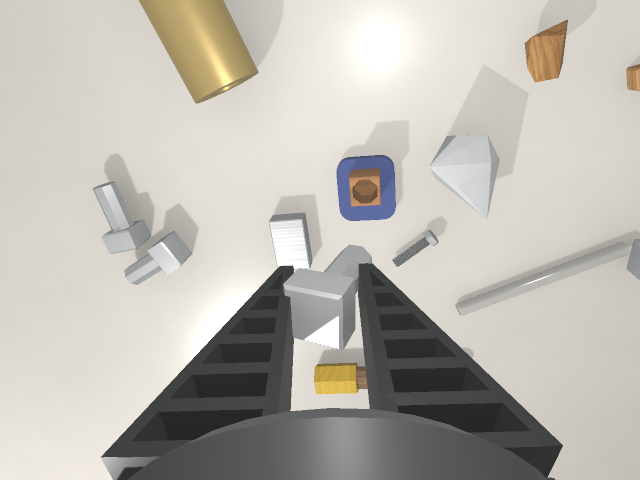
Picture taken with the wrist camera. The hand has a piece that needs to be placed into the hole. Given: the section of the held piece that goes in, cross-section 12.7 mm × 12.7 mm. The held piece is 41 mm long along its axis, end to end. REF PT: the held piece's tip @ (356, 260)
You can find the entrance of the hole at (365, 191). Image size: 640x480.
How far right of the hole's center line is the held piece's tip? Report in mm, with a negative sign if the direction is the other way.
-0.5
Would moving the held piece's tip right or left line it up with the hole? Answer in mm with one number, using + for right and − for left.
0.5
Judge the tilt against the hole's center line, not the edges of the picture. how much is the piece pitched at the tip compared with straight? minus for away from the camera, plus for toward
+2.2°
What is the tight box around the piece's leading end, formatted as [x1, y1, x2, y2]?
[340, 244, 372, 275]
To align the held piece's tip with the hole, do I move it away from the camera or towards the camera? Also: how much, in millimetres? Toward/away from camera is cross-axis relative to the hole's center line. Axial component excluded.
Towards, 5.4 mm
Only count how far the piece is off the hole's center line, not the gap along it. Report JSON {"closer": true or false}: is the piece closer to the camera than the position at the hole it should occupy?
{"closer": false}
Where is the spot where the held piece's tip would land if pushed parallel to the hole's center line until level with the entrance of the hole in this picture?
(363, 201)
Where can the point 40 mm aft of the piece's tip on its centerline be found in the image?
(313, 316)
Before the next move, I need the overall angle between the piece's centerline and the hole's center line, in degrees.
16.0°
